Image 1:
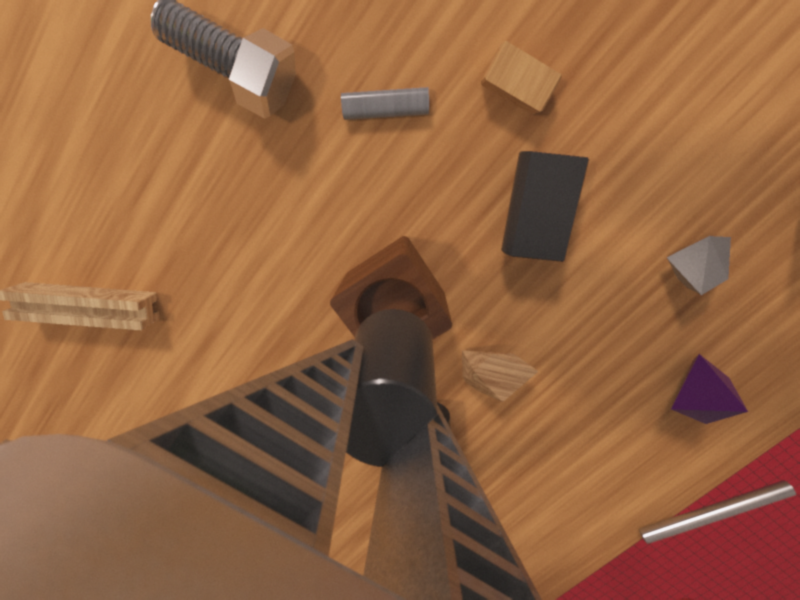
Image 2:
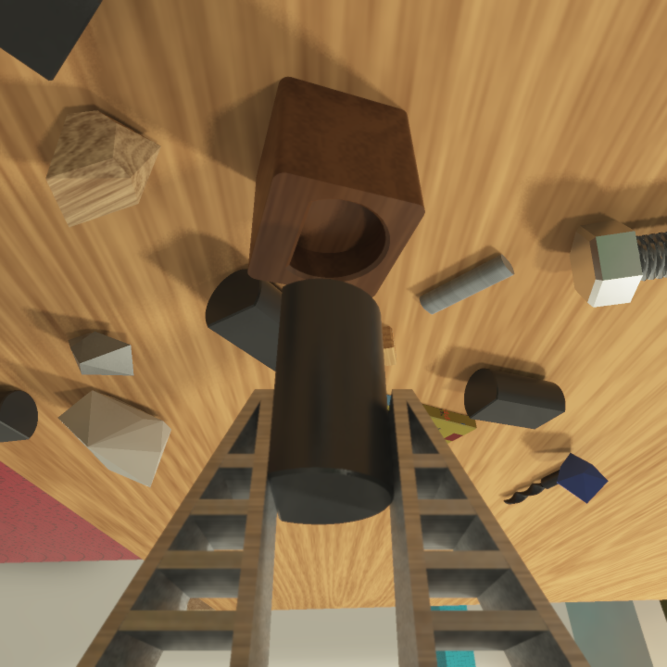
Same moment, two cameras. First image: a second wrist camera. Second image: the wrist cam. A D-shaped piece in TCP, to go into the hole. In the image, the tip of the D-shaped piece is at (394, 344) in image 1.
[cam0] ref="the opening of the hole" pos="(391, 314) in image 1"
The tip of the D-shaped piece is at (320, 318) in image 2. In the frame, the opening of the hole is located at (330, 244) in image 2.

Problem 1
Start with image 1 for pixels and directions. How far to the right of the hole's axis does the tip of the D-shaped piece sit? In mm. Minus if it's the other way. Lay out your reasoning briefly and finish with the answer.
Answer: Tip at (394, 344), hole at (391, 314)
Gap along the axis ≈ 23.1 mm
Pushed straight in, it lands at (396, 319)
Its miss has a component of 5.5 px right
Scale that way ≈ 2.52 px/mm
Offset = 5.5 / 2.52 = 2.2 mm
So: 2.2
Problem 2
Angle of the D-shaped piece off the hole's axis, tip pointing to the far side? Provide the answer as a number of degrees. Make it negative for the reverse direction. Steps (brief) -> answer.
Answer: If it were straight, the D-shaped piece would be seen about 26° from end-on
It's seen about 29° from end-on
Its rear end leans 29 - 26 = 3° to the far side, so its tip points to the near side
So: -3
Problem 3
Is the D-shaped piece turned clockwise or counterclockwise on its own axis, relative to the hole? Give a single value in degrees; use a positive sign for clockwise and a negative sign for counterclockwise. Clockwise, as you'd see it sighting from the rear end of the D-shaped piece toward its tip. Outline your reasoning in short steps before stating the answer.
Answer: Across its tip, its midline runs from (370, 327) to (416, 360)
Matched to the hole, that would run from (377, 322) to (410, 365)
So it's rolled about 18° counterclockwise
So: -18
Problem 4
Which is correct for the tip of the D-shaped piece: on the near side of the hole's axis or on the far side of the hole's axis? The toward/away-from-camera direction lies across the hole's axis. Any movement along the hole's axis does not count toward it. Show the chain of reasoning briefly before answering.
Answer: Image 1: tip at (394, 344), hole at (391, 314)
Image 2: tip at (320, 318), hole at (330, 244)
Let g be the gap along the axis, d the offset away from image 1's camera, and s the offset to the right in image 1
s ≈ 2.2 mm
In image 1 it looks 10.2 mm out along the axis: 0.37 g + 0.93 d - 0.02 s = 10.2
In image 2 it looks 16.2 mm out along the axis: 0.72 g - 0.59 d + 0.36 s = 16.2
Solving: g = 22.9 mm, d = 1.9 mm
So: Far side
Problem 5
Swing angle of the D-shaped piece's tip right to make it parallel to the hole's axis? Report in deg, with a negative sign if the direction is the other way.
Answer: 0
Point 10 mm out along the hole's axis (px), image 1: (390, 323)
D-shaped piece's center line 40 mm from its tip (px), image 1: (385, 423)
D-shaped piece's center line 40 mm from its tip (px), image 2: (317, 492)
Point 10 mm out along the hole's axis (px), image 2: (331, 275)
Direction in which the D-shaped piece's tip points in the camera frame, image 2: [0.00, -0.79, 0.61]
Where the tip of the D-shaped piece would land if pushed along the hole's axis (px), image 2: (319, 243)
